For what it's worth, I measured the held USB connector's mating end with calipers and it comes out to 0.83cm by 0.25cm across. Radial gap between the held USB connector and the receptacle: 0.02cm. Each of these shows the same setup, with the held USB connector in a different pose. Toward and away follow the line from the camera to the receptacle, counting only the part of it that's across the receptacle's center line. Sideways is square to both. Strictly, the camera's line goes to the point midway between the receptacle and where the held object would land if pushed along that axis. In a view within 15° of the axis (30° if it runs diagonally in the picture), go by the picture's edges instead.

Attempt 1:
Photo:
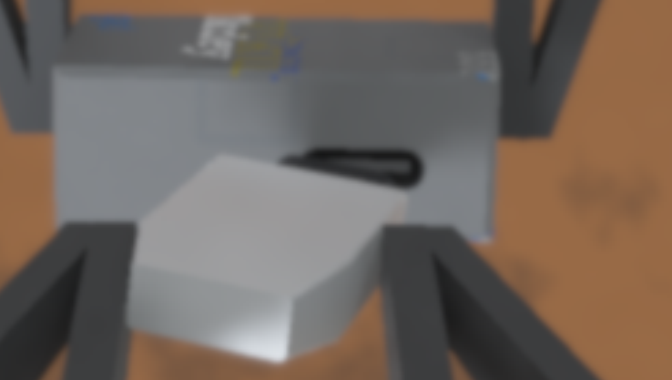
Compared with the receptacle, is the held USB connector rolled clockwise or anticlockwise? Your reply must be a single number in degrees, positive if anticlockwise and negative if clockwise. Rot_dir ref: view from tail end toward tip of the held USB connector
-6

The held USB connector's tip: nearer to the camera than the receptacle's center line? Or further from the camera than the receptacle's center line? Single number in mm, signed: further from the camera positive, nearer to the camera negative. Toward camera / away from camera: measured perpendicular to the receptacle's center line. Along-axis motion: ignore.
0

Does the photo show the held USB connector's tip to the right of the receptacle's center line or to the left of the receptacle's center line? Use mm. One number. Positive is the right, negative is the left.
-2

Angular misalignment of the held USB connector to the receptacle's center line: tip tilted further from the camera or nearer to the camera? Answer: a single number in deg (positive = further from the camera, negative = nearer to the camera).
1

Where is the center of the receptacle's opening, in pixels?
(361, 169)

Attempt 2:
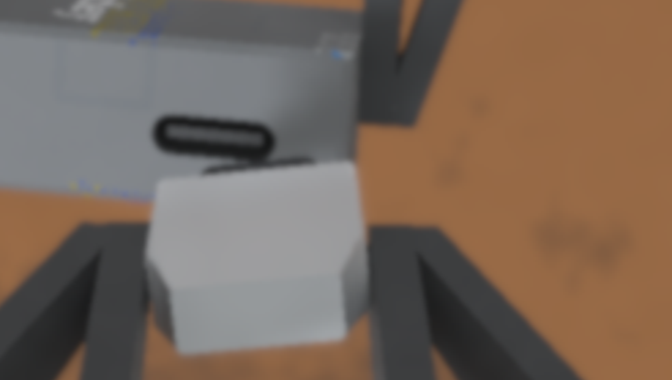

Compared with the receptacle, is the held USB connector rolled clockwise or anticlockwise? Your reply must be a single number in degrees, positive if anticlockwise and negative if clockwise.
10

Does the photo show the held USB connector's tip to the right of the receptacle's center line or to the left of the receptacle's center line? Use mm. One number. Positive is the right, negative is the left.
4

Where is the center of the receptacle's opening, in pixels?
(213, 138)

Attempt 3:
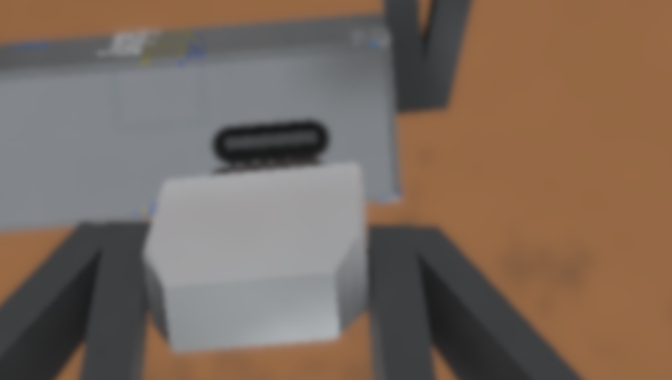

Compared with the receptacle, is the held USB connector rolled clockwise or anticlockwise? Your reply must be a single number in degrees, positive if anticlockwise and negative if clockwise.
1

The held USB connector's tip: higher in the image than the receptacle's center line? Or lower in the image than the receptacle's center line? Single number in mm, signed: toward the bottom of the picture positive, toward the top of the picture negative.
0

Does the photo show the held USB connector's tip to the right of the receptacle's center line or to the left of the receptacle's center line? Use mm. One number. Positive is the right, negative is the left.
0

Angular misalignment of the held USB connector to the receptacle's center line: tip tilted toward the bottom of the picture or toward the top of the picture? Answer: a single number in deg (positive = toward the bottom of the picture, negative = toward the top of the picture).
-4

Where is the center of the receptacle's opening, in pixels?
(270, 142)

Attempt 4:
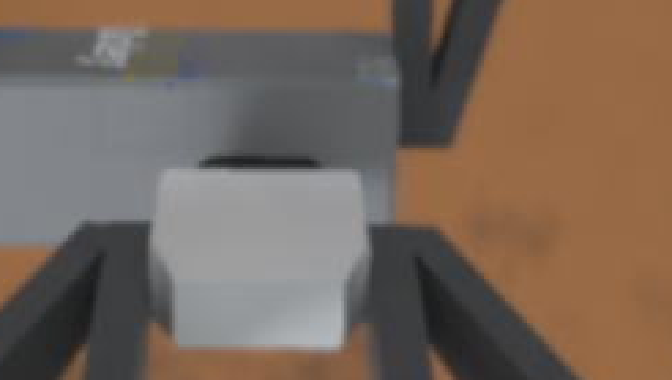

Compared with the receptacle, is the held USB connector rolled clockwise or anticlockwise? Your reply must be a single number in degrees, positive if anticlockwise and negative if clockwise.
0

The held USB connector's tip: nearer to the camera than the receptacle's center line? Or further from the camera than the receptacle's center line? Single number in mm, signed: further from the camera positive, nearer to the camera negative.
0

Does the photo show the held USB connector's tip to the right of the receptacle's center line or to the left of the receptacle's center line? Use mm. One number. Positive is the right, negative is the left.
0

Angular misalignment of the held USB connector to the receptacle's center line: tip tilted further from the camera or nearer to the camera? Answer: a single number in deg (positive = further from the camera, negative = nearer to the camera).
0

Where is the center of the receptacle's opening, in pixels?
(259, 177)

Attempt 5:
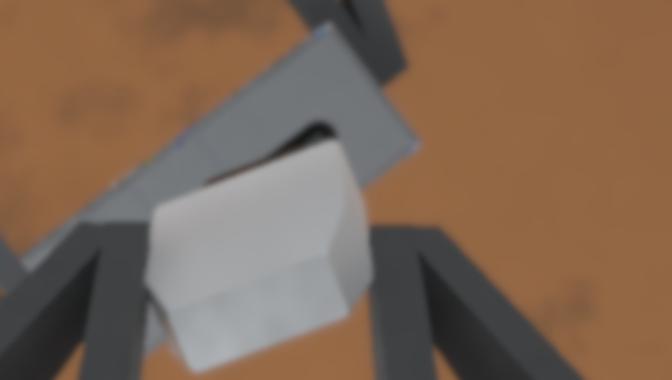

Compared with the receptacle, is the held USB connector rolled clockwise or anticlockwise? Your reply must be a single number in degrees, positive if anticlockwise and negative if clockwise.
-15

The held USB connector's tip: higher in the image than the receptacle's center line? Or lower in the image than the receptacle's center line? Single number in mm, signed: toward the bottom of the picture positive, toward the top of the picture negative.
2

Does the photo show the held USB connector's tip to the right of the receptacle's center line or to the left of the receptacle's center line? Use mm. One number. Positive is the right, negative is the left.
-5

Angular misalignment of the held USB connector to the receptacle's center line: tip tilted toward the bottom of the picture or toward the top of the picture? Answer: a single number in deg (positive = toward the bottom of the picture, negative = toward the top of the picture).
-17

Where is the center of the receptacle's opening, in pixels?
(290, 161)

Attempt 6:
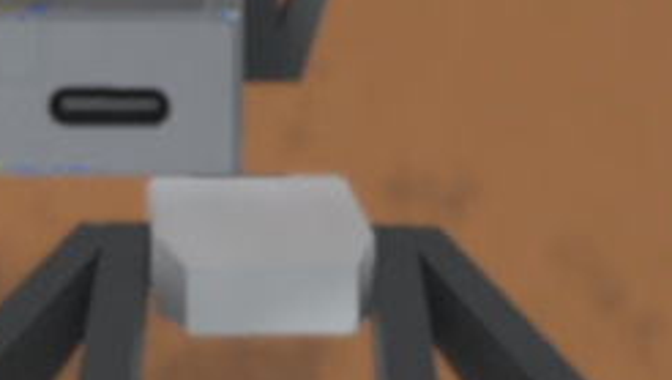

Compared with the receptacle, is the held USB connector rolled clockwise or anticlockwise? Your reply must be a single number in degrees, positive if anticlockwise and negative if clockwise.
0

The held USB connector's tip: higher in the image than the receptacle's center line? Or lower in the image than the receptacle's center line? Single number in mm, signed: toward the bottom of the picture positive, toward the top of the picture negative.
4

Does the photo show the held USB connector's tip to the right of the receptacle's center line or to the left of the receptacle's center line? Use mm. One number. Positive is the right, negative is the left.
9

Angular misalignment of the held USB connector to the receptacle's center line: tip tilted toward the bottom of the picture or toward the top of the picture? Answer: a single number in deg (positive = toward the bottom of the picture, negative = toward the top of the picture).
4

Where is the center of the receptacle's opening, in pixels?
(109, 107)

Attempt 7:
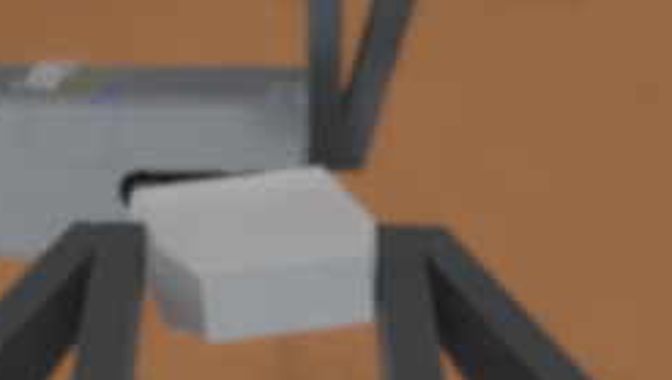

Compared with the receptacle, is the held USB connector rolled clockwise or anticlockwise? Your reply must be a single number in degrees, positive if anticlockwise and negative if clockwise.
6

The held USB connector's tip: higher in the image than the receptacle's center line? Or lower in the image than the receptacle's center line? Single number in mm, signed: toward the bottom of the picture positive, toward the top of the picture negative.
-2

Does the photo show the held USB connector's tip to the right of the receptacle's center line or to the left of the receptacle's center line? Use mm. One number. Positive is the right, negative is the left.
3

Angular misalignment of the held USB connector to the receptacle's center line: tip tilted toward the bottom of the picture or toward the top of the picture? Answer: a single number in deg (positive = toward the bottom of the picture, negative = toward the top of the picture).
-1

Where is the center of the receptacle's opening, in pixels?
(178, 190)

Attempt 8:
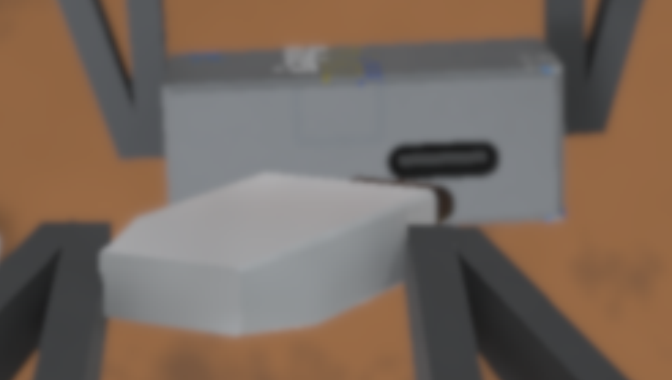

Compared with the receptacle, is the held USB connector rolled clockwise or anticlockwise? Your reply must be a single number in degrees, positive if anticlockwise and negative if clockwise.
-1

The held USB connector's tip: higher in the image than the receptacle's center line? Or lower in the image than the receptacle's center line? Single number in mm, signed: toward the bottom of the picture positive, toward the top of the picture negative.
-2

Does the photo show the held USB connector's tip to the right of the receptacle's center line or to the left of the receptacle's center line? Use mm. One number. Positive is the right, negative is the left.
-5

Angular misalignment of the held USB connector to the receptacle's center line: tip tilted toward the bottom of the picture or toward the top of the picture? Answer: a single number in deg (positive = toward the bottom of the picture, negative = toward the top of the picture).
0

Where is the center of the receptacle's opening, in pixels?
(443, 160)
